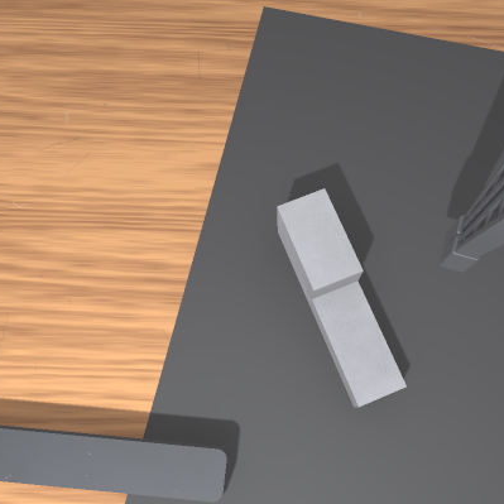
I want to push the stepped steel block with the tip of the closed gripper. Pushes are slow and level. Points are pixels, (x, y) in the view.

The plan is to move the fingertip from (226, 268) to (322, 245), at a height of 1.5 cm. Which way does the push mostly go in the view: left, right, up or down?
right

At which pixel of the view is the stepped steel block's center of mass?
(331, 285)

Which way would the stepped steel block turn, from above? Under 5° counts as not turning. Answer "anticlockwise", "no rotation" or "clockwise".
clockwise
